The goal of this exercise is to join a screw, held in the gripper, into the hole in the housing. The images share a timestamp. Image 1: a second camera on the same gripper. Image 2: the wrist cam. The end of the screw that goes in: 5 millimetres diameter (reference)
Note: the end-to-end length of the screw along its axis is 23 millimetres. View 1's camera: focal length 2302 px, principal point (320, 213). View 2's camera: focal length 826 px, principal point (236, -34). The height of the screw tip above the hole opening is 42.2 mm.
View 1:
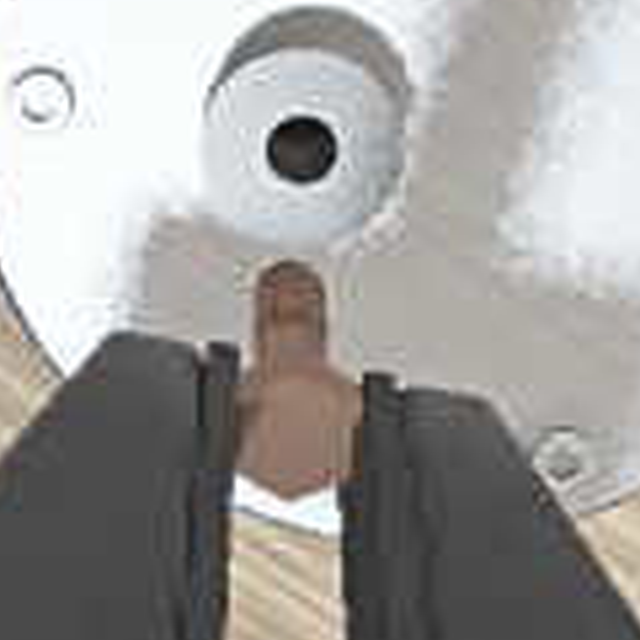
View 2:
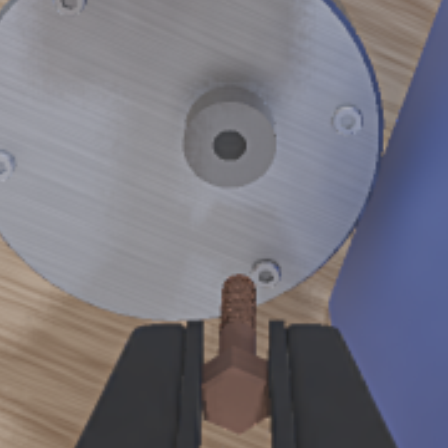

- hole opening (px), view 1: (301, 150)
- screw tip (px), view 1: (289, 290)
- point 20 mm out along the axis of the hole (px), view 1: (304, 221)
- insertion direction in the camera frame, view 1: [-0.02, -0.31, 0.95]
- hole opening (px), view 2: (229, 145)
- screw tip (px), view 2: (239, 288)
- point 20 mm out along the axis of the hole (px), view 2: (228, 198)
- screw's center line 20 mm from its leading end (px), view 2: (236, 383)
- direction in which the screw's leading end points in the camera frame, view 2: [0.02, -0.18, 0.98]
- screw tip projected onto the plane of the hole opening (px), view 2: (238, 154)
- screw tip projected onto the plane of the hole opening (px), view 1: (287, 125)
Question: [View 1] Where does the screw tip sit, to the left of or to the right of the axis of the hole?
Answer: left
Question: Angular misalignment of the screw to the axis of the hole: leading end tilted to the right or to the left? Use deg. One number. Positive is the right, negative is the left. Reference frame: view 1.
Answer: 0
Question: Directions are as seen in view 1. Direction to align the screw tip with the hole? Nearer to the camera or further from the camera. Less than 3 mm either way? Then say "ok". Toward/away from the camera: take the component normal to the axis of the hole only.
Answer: ok
